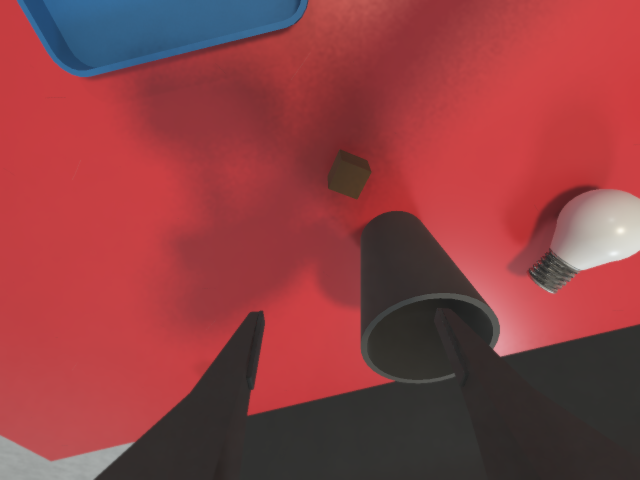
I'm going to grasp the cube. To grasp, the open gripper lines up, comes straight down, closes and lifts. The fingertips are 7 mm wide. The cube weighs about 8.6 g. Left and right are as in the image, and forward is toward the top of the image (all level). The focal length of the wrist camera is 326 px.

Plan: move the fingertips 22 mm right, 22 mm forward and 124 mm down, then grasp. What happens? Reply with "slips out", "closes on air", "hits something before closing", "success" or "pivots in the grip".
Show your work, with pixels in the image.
Open fingertips: [322, 144] and [418, 143]
Their height above the table: 13 mm
Way in: clear.
Between the pads: nothing. They close 4 mm to the side of it.
Answer: closes on air
